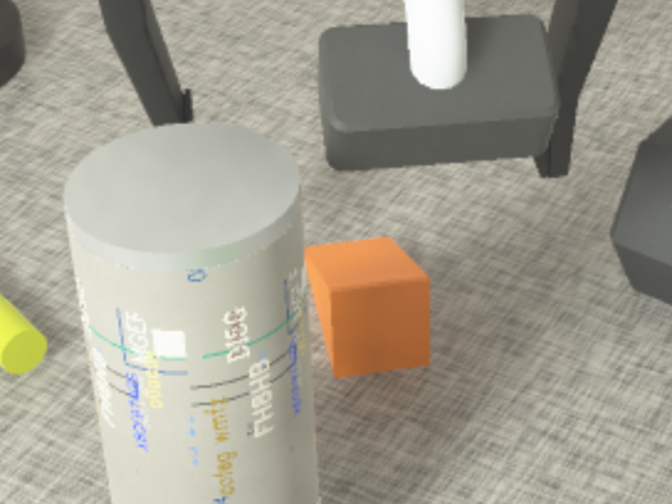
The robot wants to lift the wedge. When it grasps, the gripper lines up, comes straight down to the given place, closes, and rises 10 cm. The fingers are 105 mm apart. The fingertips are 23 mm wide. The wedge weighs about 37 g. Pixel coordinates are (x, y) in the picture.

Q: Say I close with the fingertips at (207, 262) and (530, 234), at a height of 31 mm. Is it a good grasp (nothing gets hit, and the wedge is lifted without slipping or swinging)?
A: No.
